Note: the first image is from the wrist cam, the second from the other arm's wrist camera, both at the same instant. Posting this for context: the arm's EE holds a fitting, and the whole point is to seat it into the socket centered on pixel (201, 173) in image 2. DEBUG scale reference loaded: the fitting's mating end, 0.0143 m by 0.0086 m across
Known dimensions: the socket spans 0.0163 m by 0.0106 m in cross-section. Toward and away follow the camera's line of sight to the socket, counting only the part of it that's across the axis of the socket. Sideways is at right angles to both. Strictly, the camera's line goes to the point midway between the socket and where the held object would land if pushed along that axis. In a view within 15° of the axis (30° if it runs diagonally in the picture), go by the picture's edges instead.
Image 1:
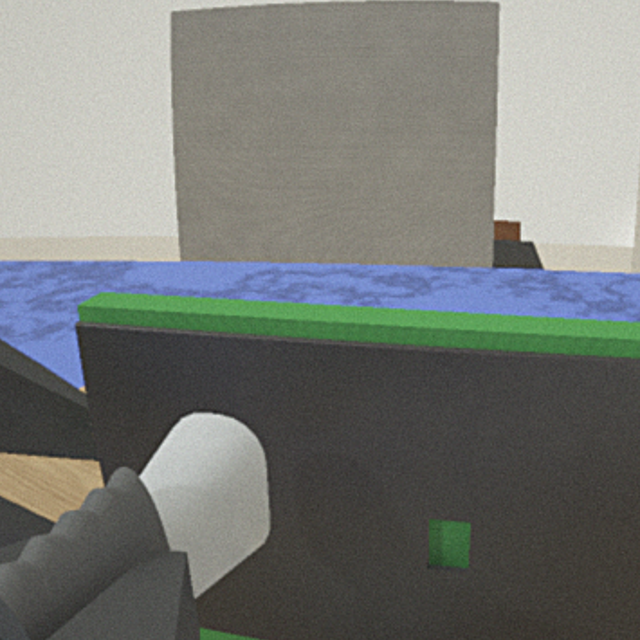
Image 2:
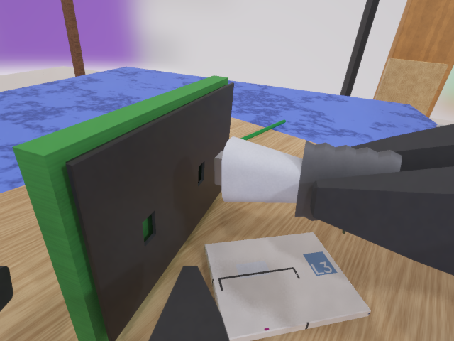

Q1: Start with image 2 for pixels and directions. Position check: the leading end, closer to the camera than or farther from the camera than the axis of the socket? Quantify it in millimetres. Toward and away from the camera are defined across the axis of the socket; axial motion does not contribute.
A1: 55 mm closer
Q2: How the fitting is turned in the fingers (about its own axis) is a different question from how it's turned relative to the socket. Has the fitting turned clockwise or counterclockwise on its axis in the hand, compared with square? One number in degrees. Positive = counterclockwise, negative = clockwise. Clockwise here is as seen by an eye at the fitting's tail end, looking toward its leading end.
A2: -2
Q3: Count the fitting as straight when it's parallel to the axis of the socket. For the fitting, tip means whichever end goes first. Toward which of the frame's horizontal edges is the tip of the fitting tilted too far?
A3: Toward the bottom edge
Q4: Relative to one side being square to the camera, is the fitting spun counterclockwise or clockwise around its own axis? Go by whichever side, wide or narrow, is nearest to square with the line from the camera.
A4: counterclockwise
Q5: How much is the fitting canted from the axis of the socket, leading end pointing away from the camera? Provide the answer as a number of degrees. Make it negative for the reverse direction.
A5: +3
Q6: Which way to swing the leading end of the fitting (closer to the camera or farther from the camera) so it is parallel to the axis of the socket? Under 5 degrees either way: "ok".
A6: ok
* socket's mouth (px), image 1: (448, 546)
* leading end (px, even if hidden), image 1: (230, 473)
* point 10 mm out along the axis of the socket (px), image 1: (443, 570)
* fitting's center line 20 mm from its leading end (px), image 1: (190, 517)
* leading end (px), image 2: (217, 167)
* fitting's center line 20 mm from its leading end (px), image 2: (257, 174)
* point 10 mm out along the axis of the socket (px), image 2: (214, 176)
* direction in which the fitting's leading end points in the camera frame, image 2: [-0.94, -0.16, 0.31]
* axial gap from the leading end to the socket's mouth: 27 mm
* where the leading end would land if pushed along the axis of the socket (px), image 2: (168, 155)
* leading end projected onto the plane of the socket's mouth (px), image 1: (272, 417)
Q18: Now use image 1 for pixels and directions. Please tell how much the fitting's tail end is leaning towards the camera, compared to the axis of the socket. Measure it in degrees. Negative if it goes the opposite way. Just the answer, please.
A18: +5
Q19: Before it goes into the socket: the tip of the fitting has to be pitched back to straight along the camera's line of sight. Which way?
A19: Toward the lens
